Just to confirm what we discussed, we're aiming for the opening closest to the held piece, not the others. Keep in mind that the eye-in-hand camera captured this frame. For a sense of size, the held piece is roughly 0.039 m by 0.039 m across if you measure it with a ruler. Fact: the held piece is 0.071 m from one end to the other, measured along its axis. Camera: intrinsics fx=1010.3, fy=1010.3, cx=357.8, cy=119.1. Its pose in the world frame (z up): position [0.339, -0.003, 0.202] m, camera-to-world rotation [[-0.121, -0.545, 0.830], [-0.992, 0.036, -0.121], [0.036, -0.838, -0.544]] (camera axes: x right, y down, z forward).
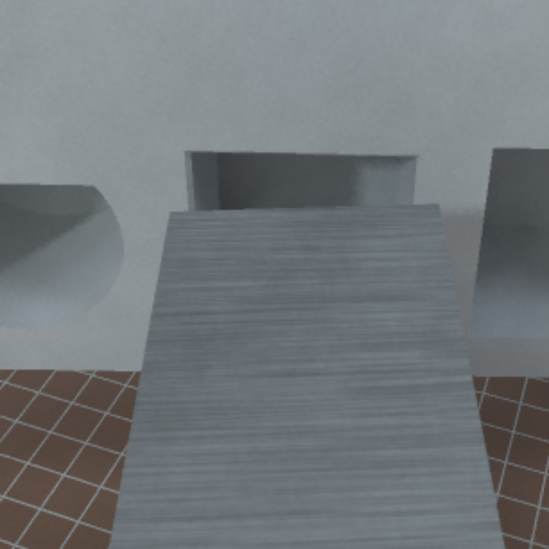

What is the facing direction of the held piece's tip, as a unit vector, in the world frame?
[1.00, -0.07, -0.02]

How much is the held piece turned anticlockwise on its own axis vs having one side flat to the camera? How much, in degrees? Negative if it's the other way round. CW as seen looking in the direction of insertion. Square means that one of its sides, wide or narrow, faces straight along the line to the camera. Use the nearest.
1

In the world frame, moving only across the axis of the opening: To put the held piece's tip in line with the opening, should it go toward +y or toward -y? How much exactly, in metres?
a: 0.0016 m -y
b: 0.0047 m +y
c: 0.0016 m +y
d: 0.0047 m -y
c

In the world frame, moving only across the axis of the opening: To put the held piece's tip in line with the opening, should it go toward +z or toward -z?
-z

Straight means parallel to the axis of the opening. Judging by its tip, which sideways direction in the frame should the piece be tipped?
Right

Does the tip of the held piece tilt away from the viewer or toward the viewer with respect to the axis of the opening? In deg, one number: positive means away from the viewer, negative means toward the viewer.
1

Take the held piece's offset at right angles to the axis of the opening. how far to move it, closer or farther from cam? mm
farther, 10.9 mm

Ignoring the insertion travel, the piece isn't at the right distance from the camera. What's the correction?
Move it farther from the camera.

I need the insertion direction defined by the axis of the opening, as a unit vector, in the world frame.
[0.99, -0.11, 0.00]

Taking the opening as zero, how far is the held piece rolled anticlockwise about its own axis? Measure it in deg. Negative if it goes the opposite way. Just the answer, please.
2

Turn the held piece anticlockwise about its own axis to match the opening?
no

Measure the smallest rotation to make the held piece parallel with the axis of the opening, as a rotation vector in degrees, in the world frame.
[0, -1, -2]

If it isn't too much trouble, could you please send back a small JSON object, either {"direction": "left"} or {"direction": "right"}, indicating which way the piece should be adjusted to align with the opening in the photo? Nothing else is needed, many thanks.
{"direction": "left"}
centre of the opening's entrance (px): (303, 245)
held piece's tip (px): (308, 308)
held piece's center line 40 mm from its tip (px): (310, 533)
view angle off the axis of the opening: 40°
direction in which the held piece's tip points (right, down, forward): [-0.05, -0.53, 0.85]
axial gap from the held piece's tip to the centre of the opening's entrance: 0.0279 m
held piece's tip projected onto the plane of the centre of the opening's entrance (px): (312, 198)
